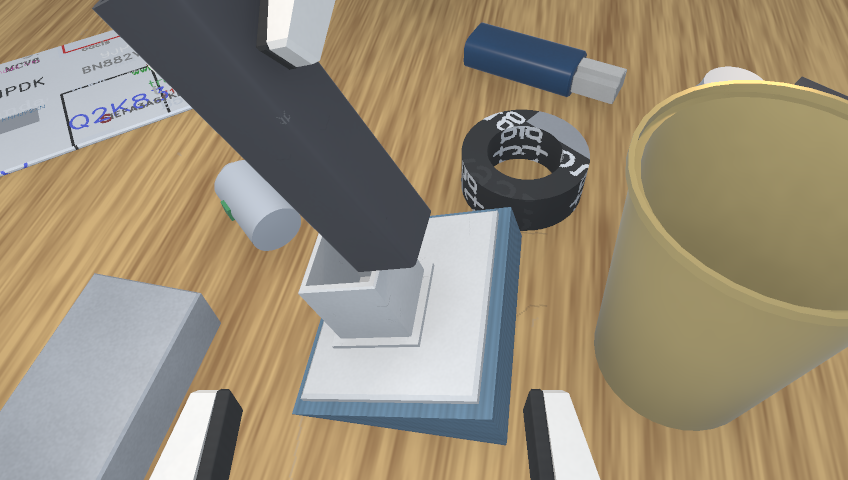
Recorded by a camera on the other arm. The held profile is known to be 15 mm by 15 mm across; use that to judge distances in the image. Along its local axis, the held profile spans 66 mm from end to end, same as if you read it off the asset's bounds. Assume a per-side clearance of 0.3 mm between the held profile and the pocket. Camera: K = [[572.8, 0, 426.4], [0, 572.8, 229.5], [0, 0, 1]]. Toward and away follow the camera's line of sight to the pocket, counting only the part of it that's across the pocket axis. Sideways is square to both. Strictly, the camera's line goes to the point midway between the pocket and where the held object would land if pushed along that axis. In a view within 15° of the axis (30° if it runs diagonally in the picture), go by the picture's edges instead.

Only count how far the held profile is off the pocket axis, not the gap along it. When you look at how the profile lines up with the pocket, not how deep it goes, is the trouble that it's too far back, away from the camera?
No

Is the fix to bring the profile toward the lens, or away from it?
Away from the lens, 6.8 mm.

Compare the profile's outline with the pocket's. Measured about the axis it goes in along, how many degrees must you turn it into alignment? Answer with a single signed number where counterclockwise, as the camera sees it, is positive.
+5 degrees

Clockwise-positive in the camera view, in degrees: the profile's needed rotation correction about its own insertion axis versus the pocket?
-5°

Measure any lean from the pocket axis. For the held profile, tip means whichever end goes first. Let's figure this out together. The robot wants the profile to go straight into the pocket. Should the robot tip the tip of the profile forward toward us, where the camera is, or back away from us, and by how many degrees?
Back away from us, 5 degrees.

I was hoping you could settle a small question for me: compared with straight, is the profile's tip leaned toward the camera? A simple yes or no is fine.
Yes

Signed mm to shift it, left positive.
10.3 mm

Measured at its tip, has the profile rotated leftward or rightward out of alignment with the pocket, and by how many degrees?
Rightward, 6°

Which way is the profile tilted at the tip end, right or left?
Right
